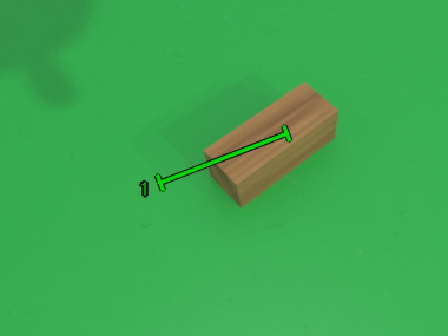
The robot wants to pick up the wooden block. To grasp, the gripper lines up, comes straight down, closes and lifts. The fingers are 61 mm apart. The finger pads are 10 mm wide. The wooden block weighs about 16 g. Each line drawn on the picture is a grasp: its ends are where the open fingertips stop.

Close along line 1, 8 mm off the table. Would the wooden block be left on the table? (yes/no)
yes
